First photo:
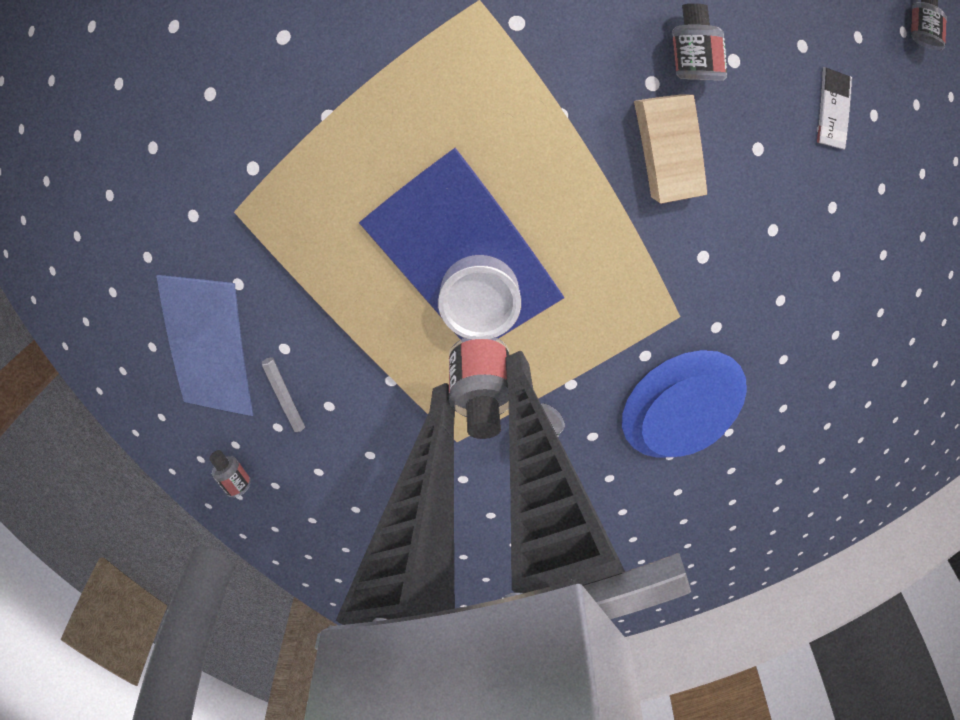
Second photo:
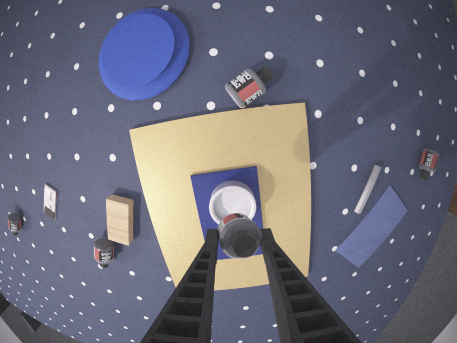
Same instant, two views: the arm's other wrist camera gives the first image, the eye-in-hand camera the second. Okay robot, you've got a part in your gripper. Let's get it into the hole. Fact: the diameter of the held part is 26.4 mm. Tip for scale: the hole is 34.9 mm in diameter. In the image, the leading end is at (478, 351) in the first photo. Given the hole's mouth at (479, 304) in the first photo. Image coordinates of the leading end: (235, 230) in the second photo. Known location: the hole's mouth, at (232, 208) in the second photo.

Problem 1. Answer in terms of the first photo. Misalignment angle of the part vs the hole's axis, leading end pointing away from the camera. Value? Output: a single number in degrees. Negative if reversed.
-18
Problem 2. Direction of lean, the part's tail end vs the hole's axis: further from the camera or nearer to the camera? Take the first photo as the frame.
further
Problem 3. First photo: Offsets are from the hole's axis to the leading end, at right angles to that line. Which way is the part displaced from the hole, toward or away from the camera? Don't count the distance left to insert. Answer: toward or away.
away
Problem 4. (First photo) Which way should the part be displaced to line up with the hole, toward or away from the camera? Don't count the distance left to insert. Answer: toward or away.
toward
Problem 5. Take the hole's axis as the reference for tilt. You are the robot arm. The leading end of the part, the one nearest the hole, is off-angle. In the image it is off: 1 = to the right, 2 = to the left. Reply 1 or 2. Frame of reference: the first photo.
2
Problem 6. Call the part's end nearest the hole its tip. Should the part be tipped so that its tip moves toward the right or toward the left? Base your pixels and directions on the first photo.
Its tip should move toward the right.
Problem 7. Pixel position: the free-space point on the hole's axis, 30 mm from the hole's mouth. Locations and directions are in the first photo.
(479, 333)
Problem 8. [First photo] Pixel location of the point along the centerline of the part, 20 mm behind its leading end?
(481, 388)
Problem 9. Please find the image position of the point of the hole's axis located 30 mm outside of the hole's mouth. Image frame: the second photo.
(233, 224)
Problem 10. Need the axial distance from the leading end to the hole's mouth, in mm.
41.8
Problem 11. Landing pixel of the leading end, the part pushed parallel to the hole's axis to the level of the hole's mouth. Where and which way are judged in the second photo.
(234, 206)
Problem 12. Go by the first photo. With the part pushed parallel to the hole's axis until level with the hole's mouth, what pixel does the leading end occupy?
(478, 308)
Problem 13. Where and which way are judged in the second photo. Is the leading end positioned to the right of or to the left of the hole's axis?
right
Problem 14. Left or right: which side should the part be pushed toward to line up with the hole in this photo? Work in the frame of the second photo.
left
